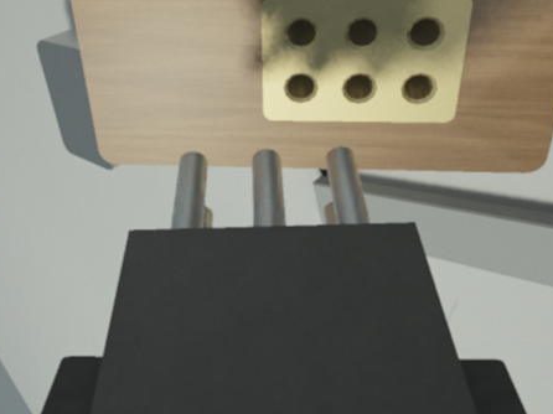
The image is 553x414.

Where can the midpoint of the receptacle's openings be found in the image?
(361, 62)

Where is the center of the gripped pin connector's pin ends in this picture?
(267, 187)

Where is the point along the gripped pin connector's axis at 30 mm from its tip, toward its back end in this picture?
(274, 345)

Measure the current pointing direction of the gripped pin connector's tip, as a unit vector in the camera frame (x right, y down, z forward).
[0.02, -0.58, 0.81]

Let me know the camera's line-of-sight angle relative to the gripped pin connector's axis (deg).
43°

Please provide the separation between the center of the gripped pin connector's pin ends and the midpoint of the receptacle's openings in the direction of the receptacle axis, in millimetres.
30.0 mm

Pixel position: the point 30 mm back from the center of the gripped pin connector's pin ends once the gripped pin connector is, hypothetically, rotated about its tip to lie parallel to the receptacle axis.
(254, 329)

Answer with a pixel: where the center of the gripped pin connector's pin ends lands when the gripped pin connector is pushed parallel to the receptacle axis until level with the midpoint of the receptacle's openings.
(274, 102)

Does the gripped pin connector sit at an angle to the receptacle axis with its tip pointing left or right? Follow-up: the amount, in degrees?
Left, 4°

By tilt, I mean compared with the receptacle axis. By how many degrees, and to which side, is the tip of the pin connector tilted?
4° to the left

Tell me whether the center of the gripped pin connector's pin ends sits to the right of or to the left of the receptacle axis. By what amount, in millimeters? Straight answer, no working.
Left, 18.1 mm

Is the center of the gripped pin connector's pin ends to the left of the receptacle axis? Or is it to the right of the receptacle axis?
Left

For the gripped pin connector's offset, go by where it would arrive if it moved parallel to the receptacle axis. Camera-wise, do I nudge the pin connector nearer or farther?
nearer

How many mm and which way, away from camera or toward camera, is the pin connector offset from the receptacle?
8.4 mm away from the camera.

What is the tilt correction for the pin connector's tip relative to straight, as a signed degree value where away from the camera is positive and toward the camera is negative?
+6°

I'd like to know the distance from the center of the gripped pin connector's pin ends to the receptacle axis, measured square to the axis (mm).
19.9 mm

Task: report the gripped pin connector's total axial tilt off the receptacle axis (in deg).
8°
